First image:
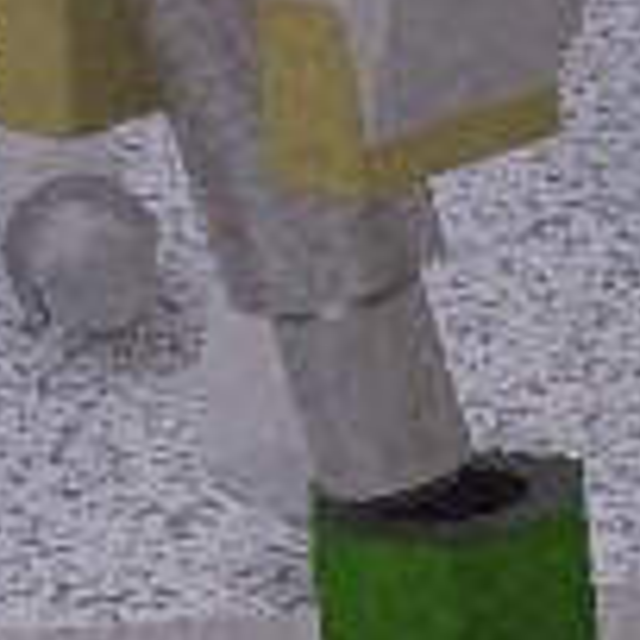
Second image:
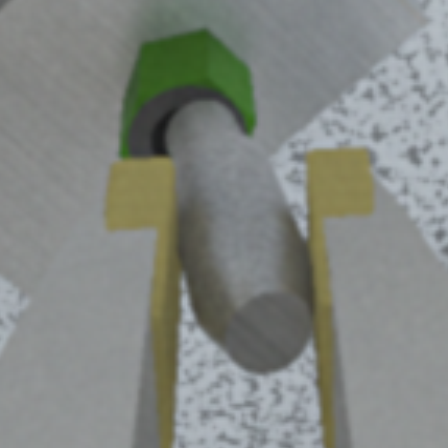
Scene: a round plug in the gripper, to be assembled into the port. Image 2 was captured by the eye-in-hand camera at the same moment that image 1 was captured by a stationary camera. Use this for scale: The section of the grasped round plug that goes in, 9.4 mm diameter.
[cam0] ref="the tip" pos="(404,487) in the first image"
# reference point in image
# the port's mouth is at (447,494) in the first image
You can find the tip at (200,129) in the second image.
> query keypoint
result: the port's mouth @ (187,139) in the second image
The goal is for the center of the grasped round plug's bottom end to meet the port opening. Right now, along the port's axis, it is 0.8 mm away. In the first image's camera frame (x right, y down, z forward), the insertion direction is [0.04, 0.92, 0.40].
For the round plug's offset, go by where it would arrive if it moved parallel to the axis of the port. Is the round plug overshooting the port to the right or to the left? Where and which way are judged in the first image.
left
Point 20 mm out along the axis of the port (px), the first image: (414,173)
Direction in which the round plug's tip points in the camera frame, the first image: [0.22, 0.88, 0.41]
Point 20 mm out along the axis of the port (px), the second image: (189,243)
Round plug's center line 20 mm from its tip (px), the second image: (228,210)
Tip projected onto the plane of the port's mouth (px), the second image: (200,126)
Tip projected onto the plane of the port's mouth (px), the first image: (405,499)
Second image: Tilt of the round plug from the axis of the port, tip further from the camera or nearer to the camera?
Further
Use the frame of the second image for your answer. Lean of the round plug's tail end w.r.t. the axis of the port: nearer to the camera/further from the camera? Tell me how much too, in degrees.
7 degrees nearer
